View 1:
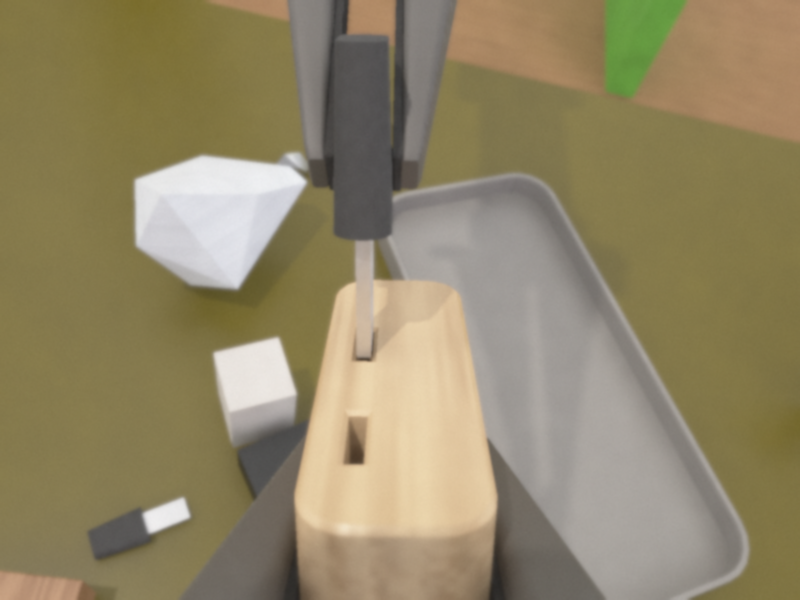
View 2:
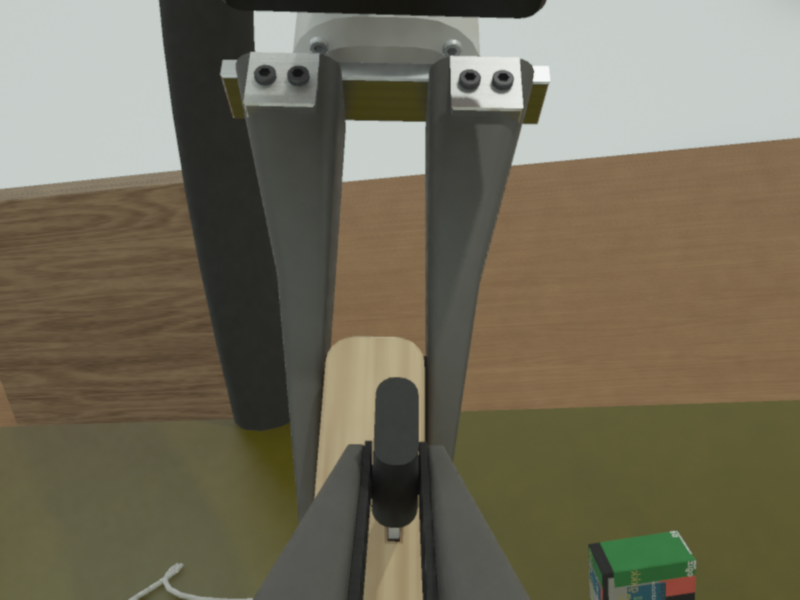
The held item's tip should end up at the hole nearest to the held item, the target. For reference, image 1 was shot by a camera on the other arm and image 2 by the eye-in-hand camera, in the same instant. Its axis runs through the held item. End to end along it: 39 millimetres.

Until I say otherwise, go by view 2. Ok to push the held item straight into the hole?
Yes. It's lined up and straight, so guide it straight in.
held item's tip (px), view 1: (365,342)
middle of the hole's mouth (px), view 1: (365,343)
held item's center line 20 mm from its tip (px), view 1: (364,201)
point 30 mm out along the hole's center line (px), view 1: (363,122)
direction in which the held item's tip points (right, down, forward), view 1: [-0.01, 0.91, 0.40]
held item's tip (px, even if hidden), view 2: (394,513)
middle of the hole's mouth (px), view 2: (394,513)
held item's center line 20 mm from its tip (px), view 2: (395,472)
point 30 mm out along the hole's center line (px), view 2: (395,448)
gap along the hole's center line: 0.2 mm
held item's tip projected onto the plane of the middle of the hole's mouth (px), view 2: (394,513)
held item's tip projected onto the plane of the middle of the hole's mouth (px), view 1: (365,343)

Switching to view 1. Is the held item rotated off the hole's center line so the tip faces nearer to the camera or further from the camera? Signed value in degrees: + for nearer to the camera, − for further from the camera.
0
